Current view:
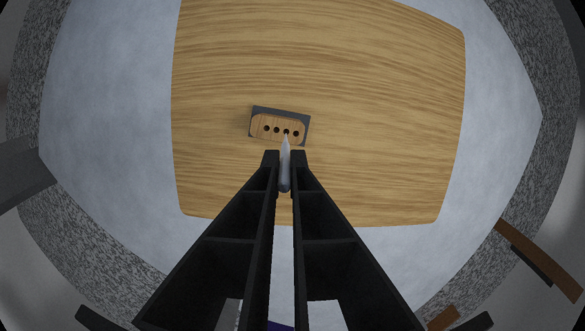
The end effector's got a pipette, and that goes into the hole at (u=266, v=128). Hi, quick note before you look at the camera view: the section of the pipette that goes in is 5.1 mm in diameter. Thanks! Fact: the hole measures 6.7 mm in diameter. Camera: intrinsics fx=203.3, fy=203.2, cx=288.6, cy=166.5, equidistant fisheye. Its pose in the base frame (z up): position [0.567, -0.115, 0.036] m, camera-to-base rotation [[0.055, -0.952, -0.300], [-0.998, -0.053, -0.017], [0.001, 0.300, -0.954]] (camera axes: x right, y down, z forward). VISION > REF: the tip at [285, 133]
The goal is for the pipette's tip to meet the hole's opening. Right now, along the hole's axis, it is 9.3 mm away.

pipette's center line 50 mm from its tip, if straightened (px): [285, 142]
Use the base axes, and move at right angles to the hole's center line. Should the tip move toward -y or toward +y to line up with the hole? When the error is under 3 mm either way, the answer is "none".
+y
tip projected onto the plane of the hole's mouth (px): [286, 132]
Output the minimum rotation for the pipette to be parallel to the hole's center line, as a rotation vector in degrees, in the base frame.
[-1, 7, 0]
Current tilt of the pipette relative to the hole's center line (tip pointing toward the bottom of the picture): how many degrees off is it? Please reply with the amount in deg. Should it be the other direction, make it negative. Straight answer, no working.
-7
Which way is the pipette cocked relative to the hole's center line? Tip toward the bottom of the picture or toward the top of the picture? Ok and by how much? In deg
up, 7°
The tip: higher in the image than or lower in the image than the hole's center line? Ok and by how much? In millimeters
lower, 4.6 mm
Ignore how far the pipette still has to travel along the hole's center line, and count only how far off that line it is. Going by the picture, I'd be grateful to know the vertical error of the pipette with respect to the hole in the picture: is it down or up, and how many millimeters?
Down, 4.6 mm
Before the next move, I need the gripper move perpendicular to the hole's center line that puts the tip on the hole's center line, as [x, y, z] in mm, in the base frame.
[3.5, 20.8, 0.0]
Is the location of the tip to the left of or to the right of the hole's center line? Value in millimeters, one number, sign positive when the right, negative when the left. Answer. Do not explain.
20.6
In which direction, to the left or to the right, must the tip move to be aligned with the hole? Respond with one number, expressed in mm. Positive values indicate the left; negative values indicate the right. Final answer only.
20.6
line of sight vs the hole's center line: 9°
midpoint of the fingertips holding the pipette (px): [285, 163]
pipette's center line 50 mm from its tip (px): [285, 149]
